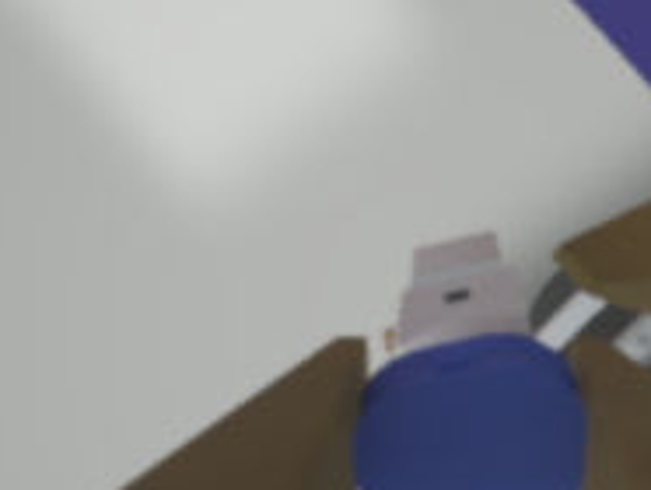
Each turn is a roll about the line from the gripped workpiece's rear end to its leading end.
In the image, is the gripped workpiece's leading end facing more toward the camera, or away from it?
Away
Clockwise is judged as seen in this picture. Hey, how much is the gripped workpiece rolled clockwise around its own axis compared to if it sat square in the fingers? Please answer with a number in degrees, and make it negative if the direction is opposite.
-13
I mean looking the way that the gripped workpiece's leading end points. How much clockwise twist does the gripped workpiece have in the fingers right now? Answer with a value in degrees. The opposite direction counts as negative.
-13
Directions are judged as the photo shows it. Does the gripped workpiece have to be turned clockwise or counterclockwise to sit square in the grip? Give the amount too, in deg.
Clockwise, 13°
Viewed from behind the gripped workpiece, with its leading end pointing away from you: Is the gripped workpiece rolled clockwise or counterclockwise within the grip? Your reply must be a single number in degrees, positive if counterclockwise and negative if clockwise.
13
